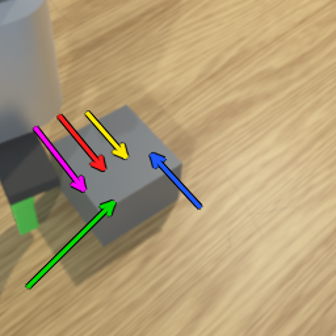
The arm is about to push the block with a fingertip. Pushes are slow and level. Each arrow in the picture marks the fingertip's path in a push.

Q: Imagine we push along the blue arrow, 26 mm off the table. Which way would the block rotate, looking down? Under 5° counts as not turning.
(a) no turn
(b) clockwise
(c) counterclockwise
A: c
